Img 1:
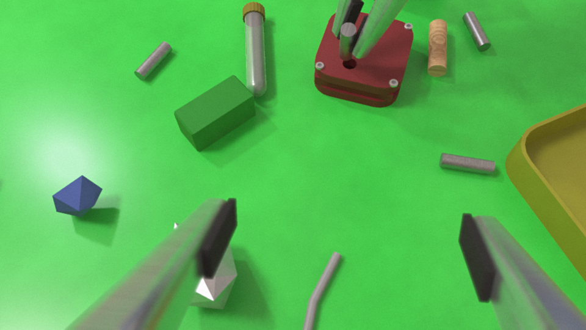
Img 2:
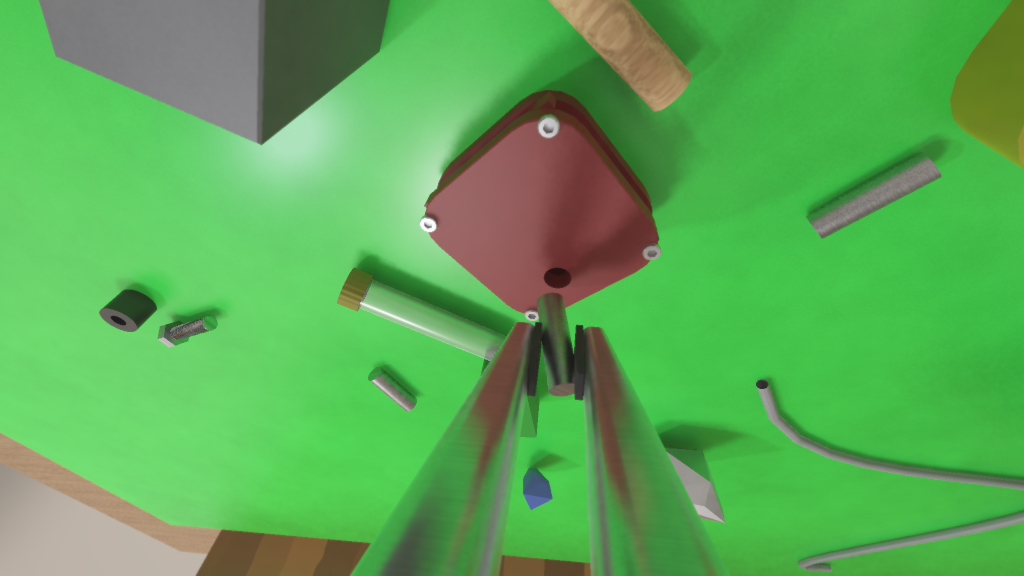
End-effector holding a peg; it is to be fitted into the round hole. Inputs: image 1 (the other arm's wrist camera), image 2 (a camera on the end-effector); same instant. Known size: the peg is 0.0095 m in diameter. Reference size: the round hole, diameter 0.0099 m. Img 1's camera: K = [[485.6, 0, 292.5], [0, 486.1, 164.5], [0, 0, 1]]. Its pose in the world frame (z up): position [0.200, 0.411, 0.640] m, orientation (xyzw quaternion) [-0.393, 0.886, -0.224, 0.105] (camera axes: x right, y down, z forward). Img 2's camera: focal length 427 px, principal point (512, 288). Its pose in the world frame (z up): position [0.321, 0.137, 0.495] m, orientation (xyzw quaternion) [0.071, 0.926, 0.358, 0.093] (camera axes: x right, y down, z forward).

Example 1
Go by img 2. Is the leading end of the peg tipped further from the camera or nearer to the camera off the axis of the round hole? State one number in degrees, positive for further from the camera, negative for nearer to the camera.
-10
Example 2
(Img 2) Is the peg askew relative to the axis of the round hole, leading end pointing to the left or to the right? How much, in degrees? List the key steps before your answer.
Leading end at (549, 300)
30 mm back along its center line: (562, 381)
If it were straight, that would be at (544, 371)
The difference has a component of 19.7 px to the right
At about 3.36 px/mm, that's 19.7 / 3.36 = 5.9 mm
Its rear end leans asin(5.9 / 30) = 11° that way, so its leading end points to the left
Final answer: 11 degrees left
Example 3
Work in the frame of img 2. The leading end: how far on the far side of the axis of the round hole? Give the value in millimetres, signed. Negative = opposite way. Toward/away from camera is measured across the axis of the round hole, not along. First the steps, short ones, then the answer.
Img 2: leading end at (549, 300), round hole at (557, 278)
Img 1: leading end at (345, 54), round hole at (349, 63)
Let g be the gap along the axis, d the offset away from img 2's camera, and s the offset to the right in img 2
s ≈ -2.0 mm
In img 2 it looks 8.0 mm out along the axis: 0.66 g + 0.75 d + 0.01 s = 8.0
In img 1 it looks 5.8 mm out along the axis: 0.65 g - 0.49 d - 0.58 s = 5.8
Solving: g = 9.1 mm, d = 2.7 mm
Final answer: 2.7
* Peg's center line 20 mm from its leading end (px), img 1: (347, 39)
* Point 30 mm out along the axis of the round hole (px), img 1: (354, 32)
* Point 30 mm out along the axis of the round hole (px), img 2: (553, 343)
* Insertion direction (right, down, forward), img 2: [0.12, -0.68, 0.73]
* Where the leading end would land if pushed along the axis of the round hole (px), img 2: (551, 283)
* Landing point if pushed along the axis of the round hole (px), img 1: (344, 63)
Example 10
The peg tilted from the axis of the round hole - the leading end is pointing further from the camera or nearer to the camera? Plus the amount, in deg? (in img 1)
15 degrees further
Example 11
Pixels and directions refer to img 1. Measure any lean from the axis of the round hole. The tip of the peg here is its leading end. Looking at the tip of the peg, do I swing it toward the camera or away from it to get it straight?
Toward
